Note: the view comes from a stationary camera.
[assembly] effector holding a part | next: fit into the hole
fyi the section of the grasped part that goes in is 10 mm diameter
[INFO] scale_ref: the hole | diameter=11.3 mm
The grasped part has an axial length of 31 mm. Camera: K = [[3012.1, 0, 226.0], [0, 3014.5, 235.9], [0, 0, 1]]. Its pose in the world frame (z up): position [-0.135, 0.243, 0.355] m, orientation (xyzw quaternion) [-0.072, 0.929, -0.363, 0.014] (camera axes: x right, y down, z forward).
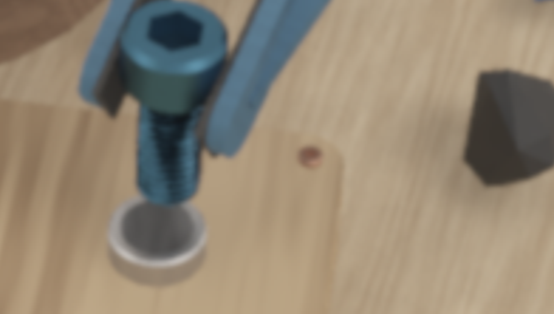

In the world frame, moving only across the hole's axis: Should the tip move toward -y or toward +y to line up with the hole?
+y

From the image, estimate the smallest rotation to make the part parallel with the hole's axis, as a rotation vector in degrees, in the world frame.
[-1, 1, 0]
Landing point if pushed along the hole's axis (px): (167, 212)
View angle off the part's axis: 44°
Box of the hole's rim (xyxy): [119, 199, 194, 254]
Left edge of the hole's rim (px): (119, 226)

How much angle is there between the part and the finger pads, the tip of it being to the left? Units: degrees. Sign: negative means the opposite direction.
0

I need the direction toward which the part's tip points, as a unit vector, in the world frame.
[0.02, 0.02, -1.00]

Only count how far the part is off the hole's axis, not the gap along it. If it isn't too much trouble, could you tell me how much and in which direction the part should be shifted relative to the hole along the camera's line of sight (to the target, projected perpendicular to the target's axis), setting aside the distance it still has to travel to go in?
3.1 mm toward the camera

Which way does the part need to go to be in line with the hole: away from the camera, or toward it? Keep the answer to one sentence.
It needs to go toward the camera.

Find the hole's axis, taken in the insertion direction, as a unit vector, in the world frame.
[0.00, 0.00, -1.00]

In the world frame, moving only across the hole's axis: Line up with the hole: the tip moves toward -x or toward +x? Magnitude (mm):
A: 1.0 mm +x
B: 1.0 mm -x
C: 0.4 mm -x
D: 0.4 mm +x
A
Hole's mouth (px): (157, 226)
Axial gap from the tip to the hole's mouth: 6.1 mm
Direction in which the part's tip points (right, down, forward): [-0.05, 0.69, 0.73]
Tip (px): (167, 184)

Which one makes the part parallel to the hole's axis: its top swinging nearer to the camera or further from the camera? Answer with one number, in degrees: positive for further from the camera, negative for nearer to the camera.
-1
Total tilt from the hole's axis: 2°
